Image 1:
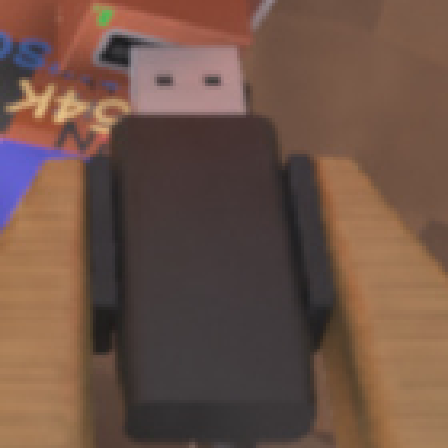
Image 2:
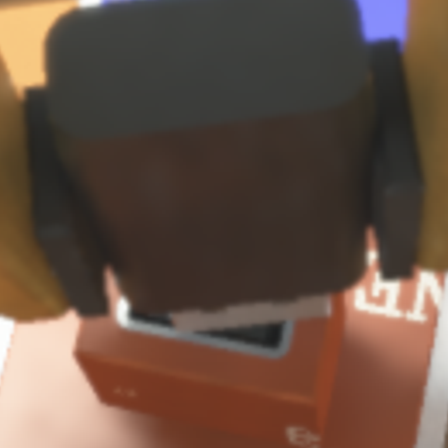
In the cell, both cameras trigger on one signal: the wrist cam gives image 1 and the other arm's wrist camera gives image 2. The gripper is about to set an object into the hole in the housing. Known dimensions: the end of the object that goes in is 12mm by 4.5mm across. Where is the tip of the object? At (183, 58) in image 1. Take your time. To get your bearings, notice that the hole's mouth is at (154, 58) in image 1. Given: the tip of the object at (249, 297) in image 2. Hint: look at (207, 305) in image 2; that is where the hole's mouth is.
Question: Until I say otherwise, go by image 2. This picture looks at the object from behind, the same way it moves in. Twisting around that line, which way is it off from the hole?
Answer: Counterclockwise.
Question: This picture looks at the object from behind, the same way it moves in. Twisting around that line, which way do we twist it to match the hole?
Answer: Clockwise.
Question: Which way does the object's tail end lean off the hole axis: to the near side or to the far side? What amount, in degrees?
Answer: 0°
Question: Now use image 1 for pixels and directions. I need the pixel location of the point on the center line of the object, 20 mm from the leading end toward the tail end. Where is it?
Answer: (196, 195)
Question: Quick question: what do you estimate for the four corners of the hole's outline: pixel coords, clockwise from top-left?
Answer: (111, 31), (212, 56), (194, 84), (96, 60)
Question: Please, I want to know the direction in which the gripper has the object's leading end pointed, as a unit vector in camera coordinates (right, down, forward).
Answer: [0.00, -0.77, 0.64]
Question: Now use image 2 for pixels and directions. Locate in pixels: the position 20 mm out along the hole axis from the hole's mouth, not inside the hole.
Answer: (185, 223)
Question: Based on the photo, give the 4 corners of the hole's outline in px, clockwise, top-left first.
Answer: (138, 261), (291, 291), (279, 351), (124, 319)
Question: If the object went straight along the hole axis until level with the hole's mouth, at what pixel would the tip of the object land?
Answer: (249, 298)
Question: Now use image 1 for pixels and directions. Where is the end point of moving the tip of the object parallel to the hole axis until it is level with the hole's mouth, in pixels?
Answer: (182, 57)
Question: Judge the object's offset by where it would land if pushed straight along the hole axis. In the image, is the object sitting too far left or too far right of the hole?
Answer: Right
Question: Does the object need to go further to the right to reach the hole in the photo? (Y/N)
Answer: N
